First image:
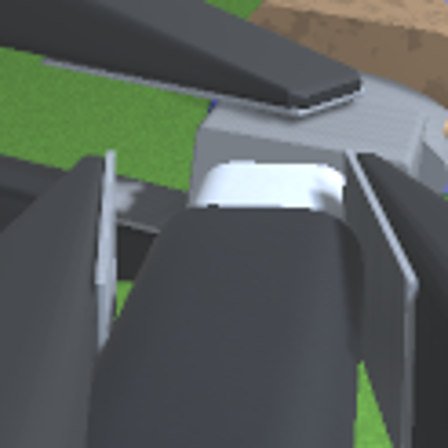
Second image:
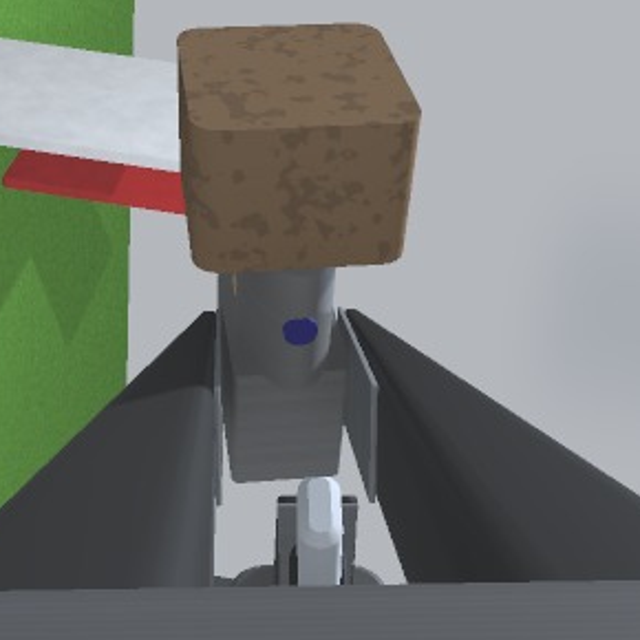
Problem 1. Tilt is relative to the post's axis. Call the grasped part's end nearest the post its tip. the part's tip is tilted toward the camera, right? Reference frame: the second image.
yes
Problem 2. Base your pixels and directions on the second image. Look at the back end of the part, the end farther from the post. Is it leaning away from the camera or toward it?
Away
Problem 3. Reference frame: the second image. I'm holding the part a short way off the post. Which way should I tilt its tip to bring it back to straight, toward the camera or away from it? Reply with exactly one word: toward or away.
away
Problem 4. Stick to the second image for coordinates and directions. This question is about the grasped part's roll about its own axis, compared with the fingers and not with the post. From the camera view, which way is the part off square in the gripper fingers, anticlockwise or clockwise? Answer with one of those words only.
anticlockwise
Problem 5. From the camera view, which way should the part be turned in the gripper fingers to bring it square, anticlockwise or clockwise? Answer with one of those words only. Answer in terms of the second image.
clockwise
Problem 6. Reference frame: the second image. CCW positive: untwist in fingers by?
-6°
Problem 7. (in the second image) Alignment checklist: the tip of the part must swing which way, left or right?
right
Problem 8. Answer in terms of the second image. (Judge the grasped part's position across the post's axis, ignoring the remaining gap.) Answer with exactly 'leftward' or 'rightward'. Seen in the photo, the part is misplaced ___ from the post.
leftward
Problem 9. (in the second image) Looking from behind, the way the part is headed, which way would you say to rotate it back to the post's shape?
Clockwise.
